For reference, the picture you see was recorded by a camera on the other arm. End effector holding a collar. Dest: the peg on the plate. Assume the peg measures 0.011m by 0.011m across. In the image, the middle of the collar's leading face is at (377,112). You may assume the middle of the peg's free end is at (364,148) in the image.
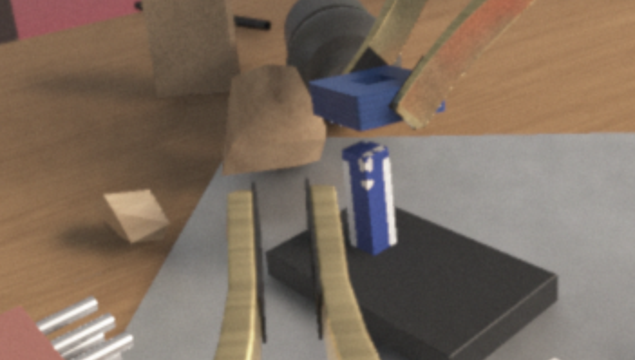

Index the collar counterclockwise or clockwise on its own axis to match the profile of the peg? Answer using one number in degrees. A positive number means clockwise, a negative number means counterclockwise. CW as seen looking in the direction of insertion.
-14

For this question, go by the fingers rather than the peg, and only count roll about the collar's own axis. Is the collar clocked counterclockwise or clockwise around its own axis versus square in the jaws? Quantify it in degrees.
0°

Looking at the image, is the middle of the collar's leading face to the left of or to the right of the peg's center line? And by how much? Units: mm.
right, 5.2 mm

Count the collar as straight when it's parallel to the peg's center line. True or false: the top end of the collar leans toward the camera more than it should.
False

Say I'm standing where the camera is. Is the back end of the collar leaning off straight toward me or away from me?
Away

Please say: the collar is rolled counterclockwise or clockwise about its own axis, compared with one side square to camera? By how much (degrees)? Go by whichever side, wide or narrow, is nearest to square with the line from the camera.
counterclockwise, 30°
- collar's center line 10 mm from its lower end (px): (373,83)
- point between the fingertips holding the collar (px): (373,109)
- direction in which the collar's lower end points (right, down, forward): [0.13, 0.98, 0.13]
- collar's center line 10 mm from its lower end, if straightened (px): (374,84)
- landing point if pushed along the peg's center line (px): (379,144)
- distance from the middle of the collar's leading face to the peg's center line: 5.7 mm
